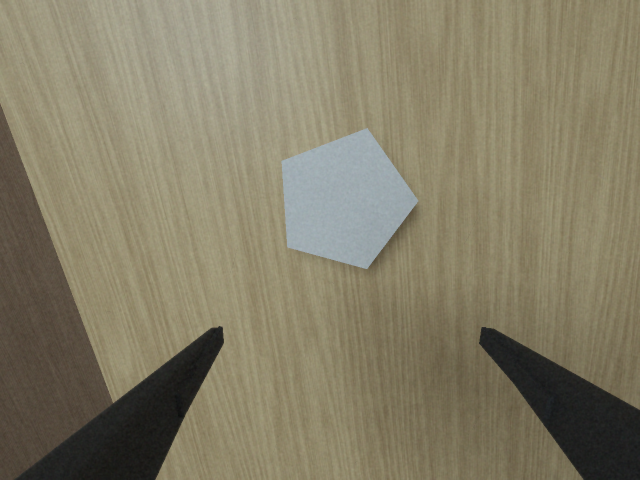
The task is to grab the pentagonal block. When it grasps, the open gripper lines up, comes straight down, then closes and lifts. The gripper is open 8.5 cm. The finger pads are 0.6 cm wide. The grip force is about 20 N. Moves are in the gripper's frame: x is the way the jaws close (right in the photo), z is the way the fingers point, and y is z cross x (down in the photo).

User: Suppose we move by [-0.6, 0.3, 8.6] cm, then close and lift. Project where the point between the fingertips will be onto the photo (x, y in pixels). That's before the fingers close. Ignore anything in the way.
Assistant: [327, 260]

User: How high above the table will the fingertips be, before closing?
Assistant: 1.1 cm

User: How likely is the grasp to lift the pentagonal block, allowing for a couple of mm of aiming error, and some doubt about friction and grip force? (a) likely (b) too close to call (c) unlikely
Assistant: c

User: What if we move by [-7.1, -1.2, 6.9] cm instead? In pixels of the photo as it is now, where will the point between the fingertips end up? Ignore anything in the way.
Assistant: [208, 243]

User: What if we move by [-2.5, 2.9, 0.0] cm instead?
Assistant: [278, 407]

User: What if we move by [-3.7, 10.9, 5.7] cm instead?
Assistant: [276, 441]

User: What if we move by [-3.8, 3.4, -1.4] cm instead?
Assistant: [234, 452]

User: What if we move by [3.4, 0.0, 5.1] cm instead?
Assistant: [409, 277]

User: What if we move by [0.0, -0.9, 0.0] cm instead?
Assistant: [352, 308]

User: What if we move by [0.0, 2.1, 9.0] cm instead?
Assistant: [337, 284]

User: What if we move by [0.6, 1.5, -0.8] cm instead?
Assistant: [370, 389]
